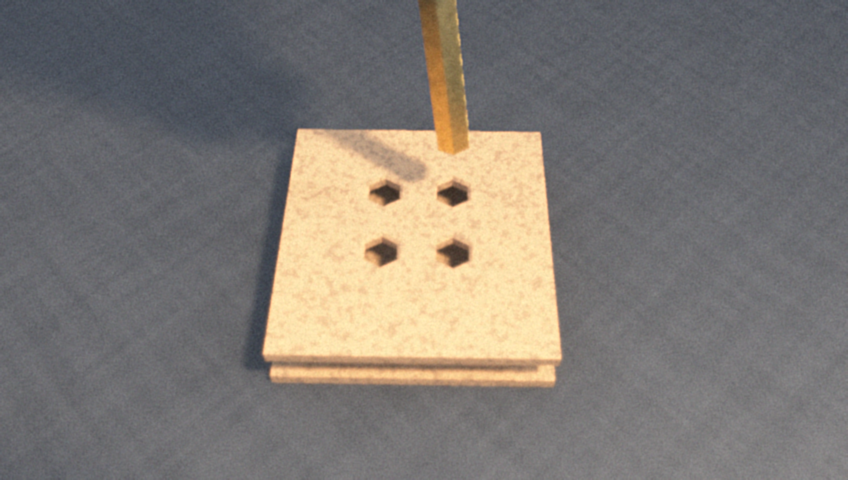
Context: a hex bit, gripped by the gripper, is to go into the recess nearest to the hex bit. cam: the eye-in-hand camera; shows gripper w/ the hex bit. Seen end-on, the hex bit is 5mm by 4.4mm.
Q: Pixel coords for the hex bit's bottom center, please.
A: [453, 145]
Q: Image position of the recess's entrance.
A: [452, 191]
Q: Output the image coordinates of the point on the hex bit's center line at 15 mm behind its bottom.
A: [443, 54]
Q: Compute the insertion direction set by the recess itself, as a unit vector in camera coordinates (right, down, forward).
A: [0.00, 0.60, 0.80]
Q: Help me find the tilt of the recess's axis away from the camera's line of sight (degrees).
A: 41
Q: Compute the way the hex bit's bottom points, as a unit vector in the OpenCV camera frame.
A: [0.12, 0.69, 0.72]
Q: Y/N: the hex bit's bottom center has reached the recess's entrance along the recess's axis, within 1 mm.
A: no
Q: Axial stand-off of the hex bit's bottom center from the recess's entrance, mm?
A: 10 mm
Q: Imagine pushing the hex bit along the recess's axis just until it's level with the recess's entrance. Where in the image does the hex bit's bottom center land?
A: [451, 191]
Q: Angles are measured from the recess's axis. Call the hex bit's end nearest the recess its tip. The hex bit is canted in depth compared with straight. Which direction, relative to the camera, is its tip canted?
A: Toward the camera
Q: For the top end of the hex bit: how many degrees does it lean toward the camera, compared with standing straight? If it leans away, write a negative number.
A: -6°
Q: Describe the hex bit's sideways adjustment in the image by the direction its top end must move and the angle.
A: Right, 7°
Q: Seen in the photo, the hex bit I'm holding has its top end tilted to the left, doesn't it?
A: Yes
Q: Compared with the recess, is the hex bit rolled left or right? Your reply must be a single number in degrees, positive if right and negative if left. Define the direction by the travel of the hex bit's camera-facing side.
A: +1
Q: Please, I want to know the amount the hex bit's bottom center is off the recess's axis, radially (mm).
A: 0
